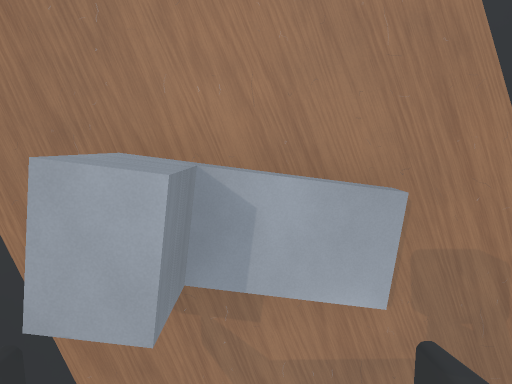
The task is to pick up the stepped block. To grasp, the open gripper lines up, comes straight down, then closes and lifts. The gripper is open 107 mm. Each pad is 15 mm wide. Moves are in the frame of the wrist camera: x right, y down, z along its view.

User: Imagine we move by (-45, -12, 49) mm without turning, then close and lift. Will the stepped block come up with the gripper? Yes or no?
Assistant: Yes

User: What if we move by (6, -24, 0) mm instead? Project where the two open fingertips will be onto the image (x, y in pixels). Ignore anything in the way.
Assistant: (47, 281) and (438, 277)

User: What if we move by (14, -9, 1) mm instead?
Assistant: (77, 332) and (462, 329)

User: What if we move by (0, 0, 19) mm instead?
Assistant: (64, 338) and (387, 335)
